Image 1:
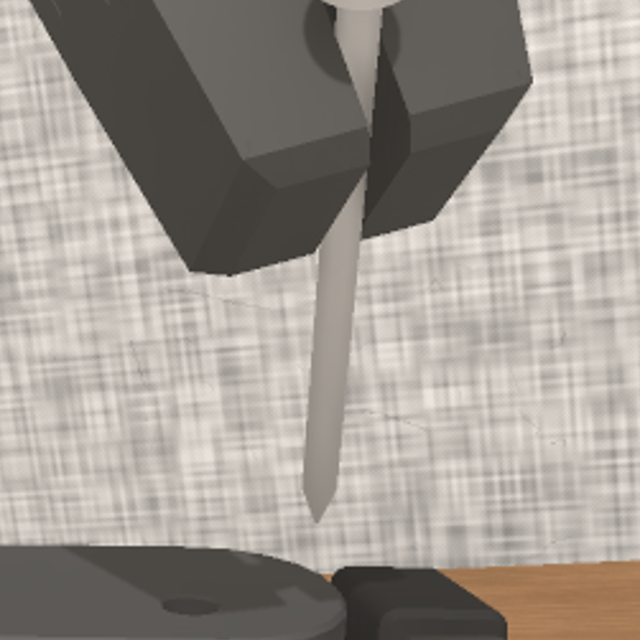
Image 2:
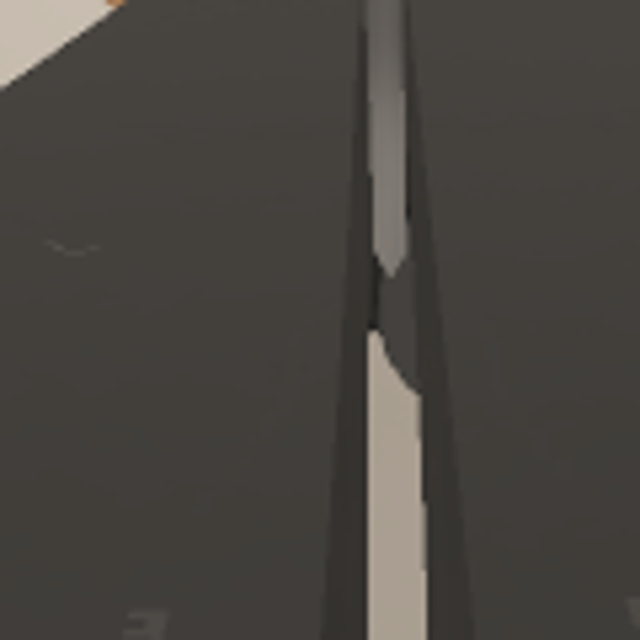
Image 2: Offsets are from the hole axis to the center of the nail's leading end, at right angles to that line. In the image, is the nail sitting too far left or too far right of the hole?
Left

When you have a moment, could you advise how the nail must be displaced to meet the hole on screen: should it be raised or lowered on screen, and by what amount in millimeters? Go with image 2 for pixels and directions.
Raised, 1 mm

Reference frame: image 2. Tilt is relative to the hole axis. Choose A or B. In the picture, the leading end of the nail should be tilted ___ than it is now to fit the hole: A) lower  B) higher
B

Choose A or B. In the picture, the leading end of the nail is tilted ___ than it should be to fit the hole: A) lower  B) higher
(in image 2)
A

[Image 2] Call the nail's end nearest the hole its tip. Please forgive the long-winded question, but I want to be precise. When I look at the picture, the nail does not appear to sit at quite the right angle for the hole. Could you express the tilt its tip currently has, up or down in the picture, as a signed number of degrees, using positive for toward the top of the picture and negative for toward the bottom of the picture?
-28°

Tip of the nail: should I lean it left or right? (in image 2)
Right.
